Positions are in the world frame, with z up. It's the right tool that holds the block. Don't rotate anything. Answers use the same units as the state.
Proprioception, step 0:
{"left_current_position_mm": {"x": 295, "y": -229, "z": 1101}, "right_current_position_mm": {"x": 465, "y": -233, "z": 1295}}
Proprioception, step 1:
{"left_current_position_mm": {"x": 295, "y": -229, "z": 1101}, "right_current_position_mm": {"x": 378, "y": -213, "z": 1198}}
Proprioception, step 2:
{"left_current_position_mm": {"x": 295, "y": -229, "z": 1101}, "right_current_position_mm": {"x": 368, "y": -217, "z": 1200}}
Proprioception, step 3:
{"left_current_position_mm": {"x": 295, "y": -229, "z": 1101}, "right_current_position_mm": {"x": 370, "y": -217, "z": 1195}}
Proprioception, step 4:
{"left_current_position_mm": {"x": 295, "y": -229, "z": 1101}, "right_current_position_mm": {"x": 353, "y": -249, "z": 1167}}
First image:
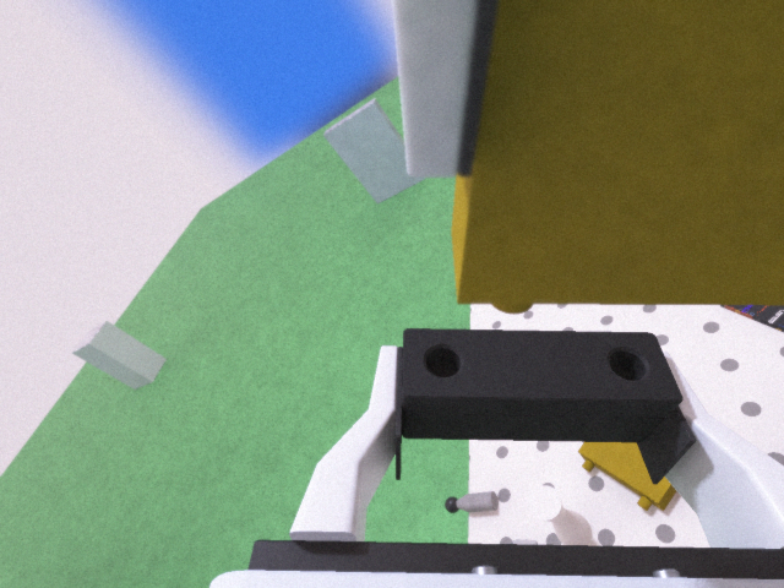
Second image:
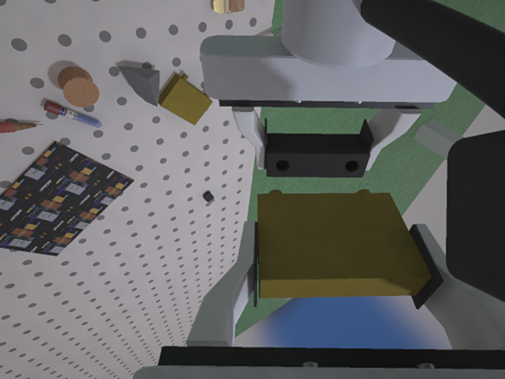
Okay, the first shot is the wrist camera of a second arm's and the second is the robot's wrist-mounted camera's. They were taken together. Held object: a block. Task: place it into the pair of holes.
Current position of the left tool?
{"x": 295, "y": -229, "z": 1101}
